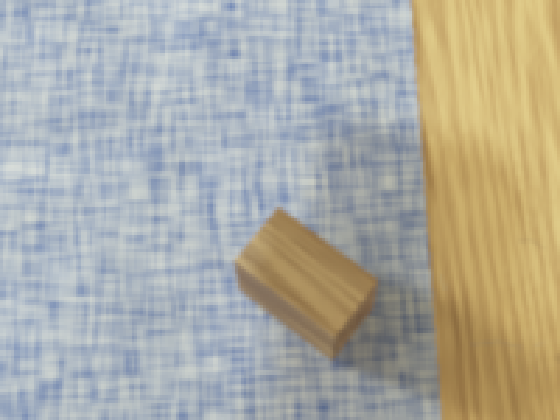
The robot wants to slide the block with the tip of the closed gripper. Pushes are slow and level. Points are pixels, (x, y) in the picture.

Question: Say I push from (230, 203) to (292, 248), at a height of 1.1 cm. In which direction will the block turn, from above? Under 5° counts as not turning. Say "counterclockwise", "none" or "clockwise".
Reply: clockwise
